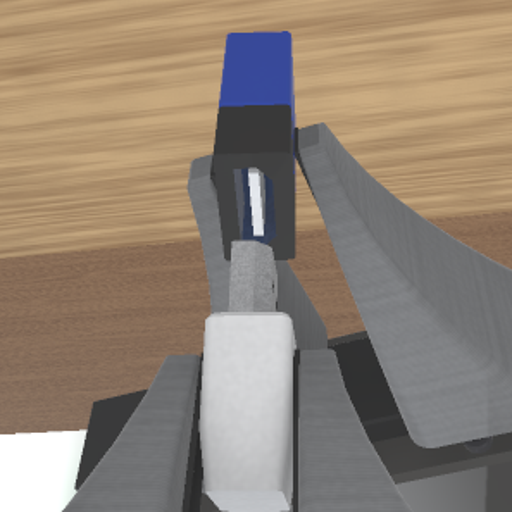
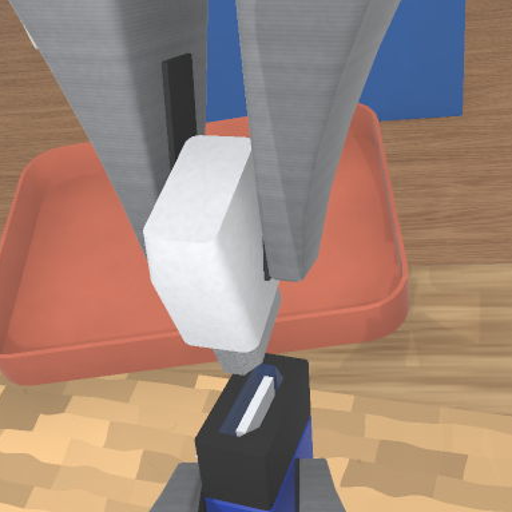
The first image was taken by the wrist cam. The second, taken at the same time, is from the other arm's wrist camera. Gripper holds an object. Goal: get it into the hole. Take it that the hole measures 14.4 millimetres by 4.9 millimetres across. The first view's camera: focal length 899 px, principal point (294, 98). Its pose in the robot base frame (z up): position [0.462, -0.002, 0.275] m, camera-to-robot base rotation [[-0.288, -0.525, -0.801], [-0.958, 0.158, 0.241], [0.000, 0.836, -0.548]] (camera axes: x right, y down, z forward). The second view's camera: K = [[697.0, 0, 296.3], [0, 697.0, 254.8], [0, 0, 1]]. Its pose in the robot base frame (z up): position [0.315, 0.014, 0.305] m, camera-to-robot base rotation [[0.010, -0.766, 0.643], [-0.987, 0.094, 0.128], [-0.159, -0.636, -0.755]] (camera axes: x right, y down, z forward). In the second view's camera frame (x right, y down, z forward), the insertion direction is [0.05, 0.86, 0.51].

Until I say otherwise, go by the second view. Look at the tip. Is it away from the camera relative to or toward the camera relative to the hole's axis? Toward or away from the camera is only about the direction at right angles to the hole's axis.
Away

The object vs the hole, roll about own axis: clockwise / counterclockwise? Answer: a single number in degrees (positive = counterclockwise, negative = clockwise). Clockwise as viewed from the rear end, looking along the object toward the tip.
1

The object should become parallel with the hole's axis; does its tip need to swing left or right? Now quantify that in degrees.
Left, 9 deg

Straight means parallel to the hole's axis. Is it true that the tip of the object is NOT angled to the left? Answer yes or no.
yes

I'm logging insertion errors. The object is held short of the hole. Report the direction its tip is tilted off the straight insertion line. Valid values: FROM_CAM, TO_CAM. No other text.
FROM_CAM

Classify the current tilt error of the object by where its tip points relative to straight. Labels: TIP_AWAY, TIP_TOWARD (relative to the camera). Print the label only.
TIP_AWAY
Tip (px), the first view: (256, 262)
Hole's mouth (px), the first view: (256, 209)
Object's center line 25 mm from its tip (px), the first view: (250, 483)
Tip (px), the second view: (256, 328)
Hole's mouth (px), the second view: (255, 398)
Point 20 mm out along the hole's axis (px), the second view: (242, 274)
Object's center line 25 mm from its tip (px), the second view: (204, 197)
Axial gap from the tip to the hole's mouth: 11 mm
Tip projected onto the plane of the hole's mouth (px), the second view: (262, 391)
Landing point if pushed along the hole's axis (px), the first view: (259, 200)
